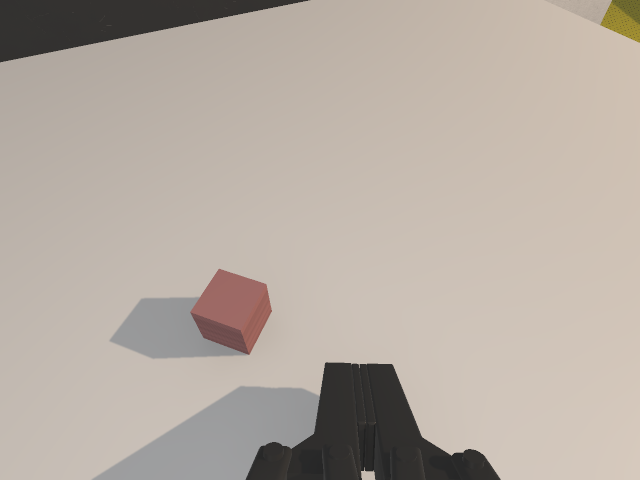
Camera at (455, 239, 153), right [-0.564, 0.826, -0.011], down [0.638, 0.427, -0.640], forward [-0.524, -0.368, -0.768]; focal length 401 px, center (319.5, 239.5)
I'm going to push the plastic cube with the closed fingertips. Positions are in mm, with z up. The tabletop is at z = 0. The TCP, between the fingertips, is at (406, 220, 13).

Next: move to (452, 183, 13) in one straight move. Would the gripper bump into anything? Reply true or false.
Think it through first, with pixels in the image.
Path of the gripper's tip: (358, 383) to (186, 434)
Height above the table: 13 mm to 13 mm
Nothing is in the way.
Answer: false
